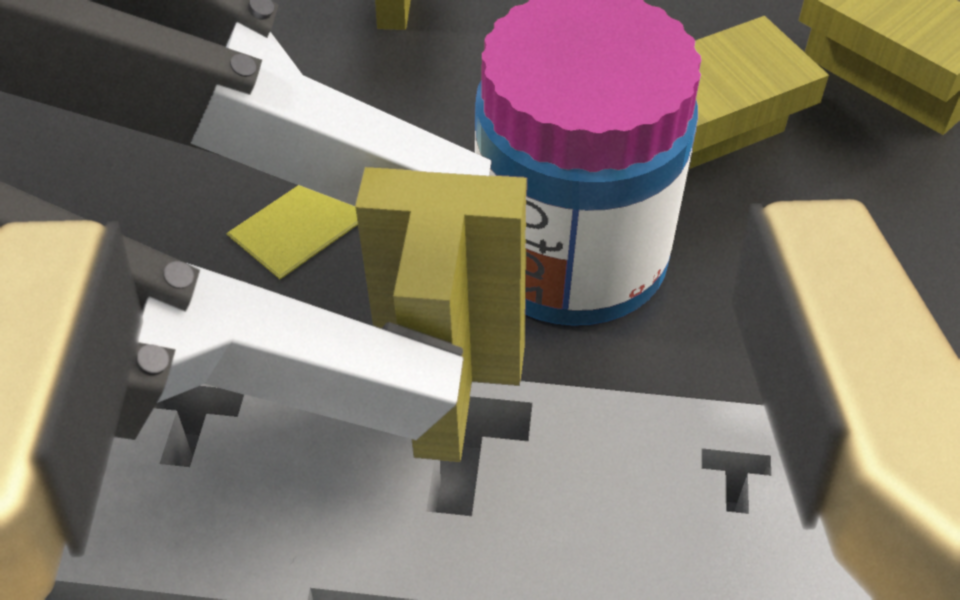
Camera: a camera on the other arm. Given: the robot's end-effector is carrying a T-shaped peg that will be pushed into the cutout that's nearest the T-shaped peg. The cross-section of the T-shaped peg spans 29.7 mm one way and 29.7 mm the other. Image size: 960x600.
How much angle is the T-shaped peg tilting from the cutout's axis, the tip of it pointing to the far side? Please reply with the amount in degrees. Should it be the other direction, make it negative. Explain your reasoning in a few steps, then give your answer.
If it were straight, the T-shaped peg would be seen about 34° from end-on
It's seen about 34° from end-on
Its upper end leans 34 - 34 = 0°
=> 0
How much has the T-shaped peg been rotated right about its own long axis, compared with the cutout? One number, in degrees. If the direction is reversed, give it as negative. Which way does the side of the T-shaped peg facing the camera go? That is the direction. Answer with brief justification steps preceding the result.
Across its tip, its midline runs from [376, 393] to [517, 404]
Matched to the cutout, that would run from [376, 393] to [517, 404]
So it's rolled about 0°
=> 0
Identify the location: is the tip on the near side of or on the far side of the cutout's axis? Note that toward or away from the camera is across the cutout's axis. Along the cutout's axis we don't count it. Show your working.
Tip at [446, 399], cutout at [458, 452]
Gap along the axis ≈ 15.6 mm
Pushed straight in, it lands at [447, 438]
Its miss has a component of 14.2 px to the far side
Scale that way ≈ 3.94 px/mm
Offset = 14.2 / 3.94 = 3.6 mm
=> Far side
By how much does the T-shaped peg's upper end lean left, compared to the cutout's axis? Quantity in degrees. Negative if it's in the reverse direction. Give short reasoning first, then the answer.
Tip at [446, 399]
50 mm back along its center line: [434, 238]
If it were straight, that would be at [442, 239]
The difference has a component of 8.6 px left
At about 5.7 px/mm, that's 8.6 / 5.7 = 1.5 mm
Its upper end leans asin(1.5 / 50) = 2° that way, so its tip points right
=> 2
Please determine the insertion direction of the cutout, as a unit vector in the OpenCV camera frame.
[-0.01, 0.63, 0.78]
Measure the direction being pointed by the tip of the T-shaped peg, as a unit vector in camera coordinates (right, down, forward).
[0.02, 0.63, 0.77]
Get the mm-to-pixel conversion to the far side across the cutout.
4.0
